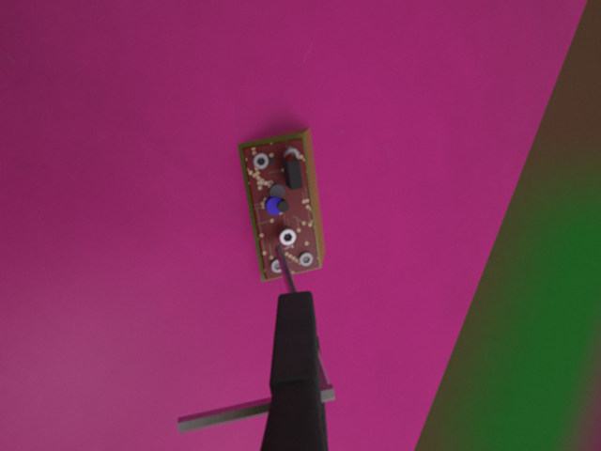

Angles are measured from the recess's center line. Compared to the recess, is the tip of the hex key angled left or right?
Right.
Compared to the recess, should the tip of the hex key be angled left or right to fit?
Left.
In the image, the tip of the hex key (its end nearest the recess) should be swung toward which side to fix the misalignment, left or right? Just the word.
left
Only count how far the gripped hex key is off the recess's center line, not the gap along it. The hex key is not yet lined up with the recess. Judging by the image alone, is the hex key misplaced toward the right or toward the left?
Toward the left
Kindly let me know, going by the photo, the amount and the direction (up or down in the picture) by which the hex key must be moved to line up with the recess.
Up, 4 mm
